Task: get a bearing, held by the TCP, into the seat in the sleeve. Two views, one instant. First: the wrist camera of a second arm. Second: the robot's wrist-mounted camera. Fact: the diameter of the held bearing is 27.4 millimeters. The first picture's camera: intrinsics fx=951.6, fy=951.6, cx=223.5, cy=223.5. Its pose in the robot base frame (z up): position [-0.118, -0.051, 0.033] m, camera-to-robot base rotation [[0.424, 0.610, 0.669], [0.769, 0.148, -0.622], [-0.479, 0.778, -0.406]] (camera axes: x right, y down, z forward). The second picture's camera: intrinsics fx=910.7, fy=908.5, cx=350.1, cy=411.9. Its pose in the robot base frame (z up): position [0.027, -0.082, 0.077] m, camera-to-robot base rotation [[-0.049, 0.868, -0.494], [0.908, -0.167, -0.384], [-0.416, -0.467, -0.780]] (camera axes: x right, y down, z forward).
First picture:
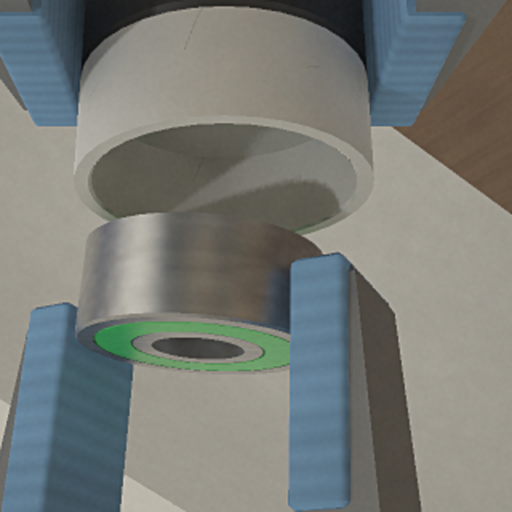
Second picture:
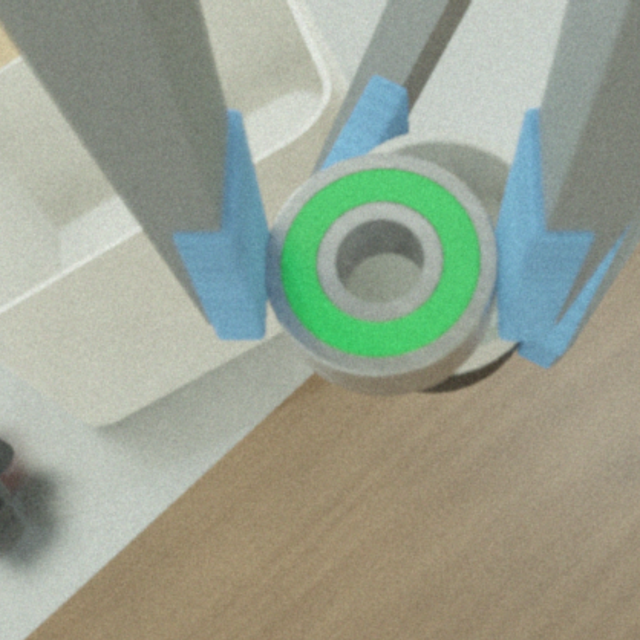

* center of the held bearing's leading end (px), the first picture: (205,255)
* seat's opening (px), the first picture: (224,189)
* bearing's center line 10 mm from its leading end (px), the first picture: (198,340)
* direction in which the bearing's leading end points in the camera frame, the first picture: [0.07, -0.93, 0.35]
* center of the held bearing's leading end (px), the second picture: (386,292)
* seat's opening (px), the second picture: (440,238)
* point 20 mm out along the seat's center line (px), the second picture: (451,165)
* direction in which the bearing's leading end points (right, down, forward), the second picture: [0.11, 0.21, 0.97]
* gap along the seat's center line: 3.2 mm
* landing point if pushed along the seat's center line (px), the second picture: (386,300)
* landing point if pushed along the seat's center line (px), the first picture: (205,229)

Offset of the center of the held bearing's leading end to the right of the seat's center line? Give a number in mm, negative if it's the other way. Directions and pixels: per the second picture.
-6.3

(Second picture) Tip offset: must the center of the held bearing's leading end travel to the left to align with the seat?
no

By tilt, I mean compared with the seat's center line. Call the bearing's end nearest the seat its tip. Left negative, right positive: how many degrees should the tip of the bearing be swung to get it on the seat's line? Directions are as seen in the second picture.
-4.5°

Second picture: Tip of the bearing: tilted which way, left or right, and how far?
4.5° to the right

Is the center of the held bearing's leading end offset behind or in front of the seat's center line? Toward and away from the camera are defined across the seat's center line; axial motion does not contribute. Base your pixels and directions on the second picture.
in front

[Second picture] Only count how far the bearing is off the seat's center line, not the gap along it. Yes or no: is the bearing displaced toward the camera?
Yes
